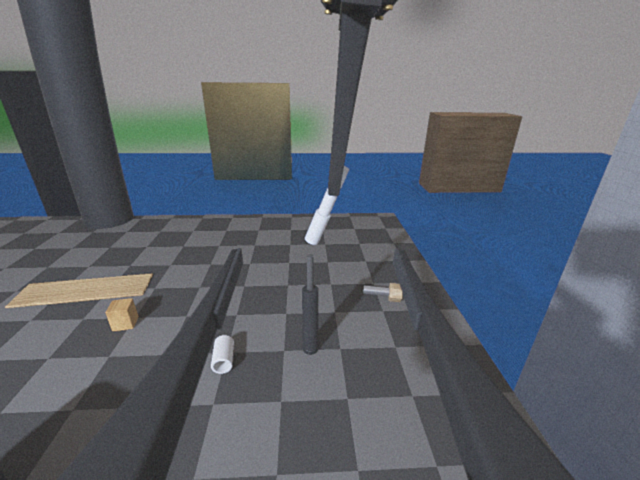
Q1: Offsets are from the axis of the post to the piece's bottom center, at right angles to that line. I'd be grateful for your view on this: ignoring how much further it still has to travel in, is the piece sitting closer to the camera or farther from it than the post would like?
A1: farther
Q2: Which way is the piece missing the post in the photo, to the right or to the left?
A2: It's missing it to the right.
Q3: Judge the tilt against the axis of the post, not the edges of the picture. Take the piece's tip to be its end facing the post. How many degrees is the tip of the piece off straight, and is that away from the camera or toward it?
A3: 7°, away from the camera
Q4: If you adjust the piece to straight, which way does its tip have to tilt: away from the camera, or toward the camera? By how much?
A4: Toward the camera, 7 degrees
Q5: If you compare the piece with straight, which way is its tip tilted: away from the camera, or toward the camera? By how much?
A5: Away from the camera, 7 degrees
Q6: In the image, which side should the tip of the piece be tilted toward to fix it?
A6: Right
